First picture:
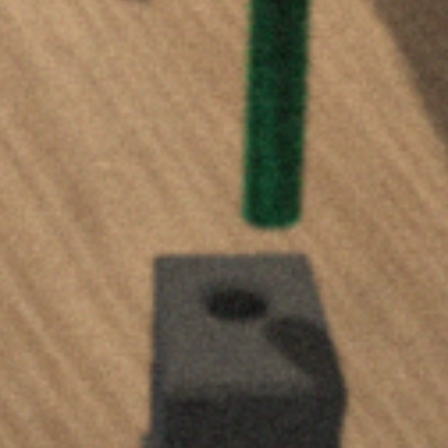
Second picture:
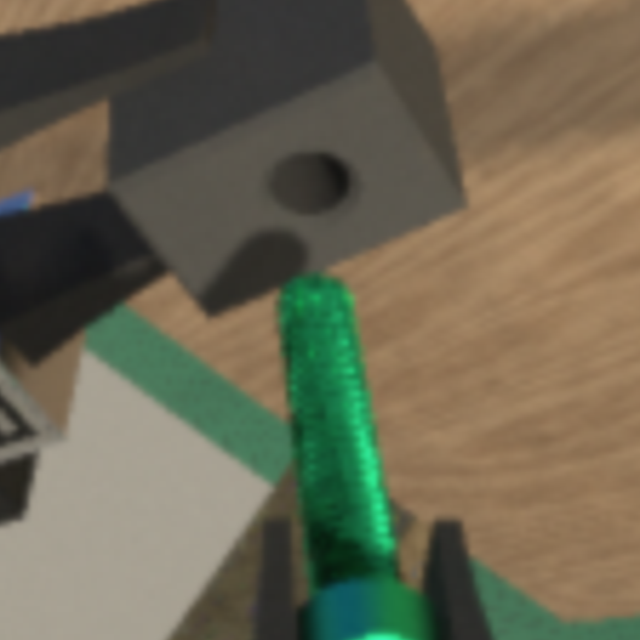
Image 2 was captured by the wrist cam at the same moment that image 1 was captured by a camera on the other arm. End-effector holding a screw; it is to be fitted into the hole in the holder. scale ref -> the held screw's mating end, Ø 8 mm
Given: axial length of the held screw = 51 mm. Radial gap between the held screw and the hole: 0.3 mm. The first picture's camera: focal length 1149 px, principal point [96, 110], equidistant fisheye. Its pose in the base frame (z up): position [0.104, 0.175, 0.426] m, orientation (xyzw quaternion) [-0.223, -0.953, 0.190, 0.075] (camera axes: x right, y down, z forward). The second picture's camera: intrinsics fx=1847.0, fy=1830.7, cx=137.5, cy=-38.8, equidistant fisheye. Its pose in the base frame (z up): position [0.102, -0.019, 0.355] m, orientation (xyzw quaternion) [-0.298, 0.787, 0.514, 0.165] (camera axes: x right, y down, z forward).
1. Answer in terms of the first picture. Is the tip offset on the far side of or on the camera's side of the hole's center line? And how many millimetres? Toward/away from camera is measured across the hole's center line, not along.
camera's side, 1.5 mm
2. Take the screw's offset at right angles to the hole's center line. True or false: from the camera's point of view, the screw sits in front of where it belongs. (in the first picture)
True
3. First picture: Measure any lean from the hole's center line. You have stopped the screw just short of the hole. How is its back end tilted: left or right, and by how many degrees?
Left, 1.6°
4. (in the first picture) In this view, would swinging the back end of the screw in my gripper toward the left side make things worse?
Yes
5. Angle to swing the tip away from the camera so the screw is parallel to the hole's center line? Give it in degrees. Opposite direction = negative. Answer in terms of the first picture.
3.1
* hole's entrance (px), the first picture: [238, 300]
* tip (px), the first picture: [270, 218]
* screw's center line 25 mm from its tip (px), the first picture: [278, 25]
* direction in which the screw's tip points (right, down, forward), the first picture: [0.02, 0.93, 0.35]
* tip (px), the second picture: [313, 301]
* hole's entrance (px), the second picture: [310, 190]
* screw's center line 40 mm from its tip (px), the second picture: [357, 596]
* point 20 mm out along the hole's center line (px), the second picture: [321, 317]
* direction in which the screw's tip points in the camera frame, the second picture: [-0.02, -0.47, 0.88]
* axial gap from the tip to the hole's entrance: 13.6 mm
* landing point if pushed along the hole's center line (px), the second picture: [306, 217]
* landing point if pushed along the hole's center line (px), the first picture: [263, 308]
